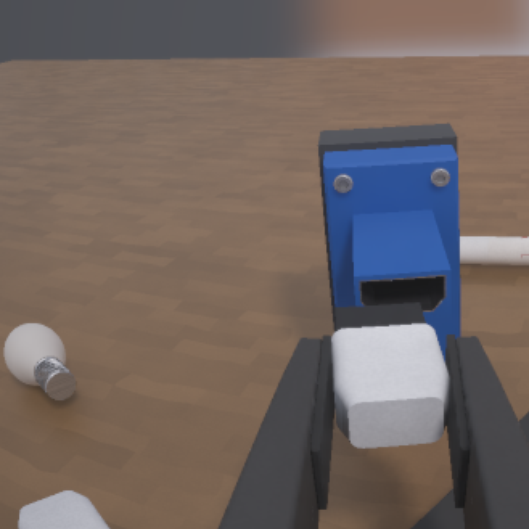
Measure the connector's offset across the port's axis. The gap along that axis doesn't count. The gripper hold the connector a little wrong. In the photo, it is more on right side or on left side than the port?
Left side
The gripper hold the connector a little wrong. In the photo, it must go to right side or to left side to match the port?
Right side
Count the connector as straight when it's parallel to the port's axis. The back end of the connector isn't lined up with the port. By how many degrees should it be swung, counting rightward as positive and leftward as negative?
-2.8°
